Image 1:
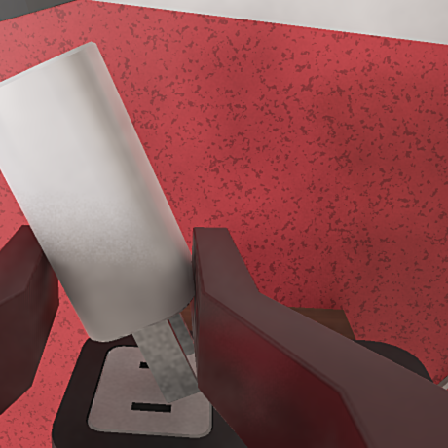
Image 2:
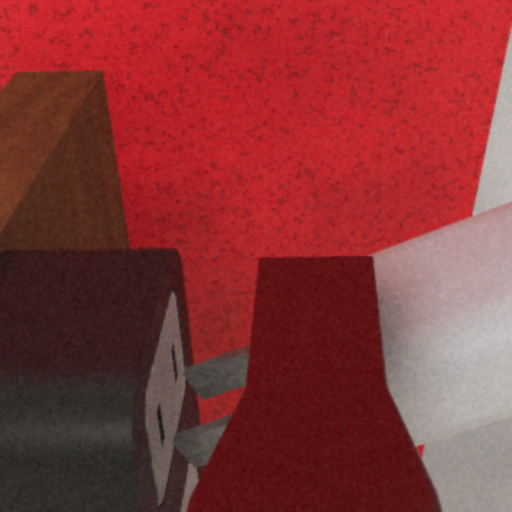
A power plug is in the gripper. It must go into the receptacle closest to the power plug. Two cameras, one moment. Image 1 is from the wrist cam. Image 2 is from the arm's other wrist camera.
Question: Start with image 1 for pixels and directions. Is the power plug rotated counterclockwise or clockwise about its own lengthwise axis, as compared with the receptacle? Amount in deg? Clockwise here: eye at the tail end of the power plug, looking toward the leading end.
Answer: counterclockwise, 5°
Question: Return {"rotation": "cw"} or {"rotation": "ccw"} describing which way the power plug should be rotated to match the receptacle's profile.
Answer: {"rotation": "cw"}
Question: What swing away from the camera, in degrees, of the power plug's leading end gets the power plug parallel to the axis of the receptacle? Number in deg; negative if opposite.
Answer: 0
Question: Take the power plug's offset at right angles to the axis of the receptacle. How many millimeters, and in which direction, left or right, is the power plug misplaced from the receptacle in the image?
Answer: 5 mm, right
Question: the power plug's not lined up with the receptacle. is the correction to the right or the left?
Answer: to the left
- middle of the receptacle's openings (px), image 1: [154, 385]
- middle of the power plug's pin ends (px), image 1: [183, 375]
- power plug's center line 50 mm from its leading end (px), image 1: [62, 125]
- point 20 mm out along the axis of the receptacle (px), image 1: [155, 287]
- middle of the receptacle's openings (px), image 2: [168, 392]
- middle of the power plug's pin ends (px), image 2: [187, 416]
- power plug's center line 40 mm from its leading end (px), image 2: [433, 331]
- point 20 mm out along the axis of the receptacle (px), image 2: [302, 390]
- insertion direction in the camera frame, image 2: [-1.00, 0.02, 0.01]
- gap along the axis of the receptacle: 2 mm
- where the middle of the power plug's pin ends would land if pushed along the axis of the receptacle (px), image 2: [171, 417]
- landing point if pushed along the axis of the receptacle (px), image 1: [183, 386]
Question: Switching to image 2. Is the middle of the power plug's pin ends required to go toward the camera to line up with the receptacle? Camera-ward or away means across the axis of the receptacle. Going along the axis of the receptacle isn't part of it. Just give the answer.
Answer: yes
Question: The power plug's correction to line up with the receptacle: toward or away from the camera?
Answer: Toward
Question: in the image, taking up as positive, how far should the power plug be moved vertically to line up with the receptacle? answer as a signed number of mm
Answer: +4 mm
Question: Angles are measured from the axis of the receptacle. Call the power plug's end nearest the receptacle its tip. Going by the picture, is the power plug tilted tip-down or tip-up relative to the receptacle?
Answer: tip-down
